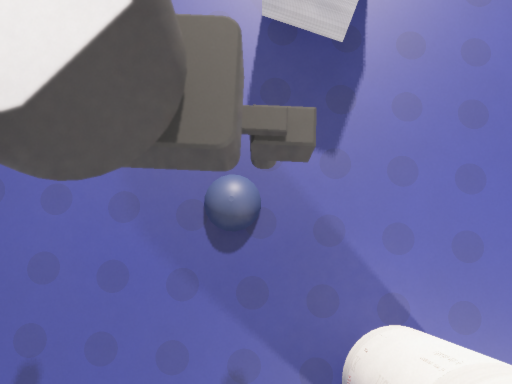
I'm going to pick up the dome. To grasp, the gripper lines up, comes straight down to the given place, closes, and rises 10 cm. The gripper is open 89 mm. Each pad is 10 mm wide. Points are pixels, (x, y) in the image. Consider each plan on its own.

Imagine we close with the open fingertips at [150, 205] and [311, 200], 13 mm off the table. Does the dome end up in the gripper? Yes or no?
No

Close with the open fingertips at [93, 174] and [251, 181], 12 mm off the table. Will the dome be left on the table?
Yes.
